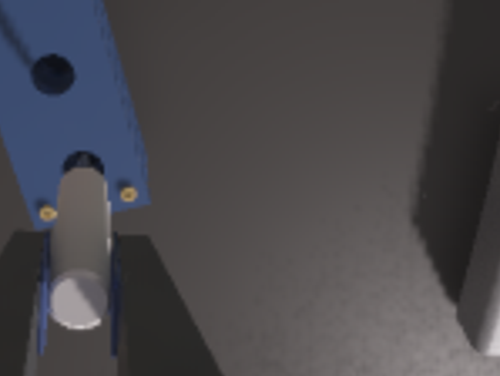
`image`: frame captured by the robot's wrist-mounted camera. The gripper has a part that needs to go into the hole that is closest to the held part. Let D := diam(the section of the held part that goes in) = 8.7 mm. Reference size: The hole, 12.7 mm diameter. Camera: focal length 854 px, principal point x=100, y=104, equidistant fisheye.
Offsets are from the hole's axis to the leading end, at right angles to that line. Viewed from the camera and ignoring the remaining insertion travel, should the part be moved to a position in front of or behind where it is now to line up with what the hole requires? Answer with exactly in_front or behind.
behind
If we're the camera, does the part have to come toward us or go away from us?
away from us
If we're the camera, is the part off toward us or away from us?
toward us
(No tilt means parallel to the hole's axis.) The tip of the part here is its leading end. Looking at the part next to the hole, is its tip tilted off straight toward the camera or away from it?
Its tip is tilted off away from the camera.
